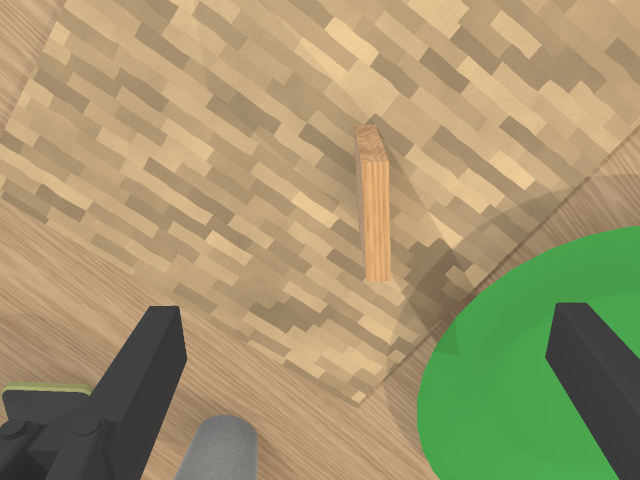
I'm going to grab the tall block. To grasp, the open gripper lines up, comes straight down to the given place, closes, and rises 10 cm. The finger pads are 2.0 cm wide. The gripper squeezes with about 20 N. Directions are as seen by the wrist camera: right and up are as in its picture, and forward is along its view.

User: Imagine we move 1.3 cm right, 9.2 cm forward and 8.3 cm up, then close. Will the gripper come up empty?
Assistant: Yes.

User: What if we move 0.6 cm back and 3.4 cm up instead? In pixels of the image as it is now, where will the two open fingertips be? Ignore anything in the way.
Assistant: (178, 219) and (559, 214)

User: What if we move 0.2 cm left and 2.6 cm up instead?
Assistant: (178, 245) and (544, 241)
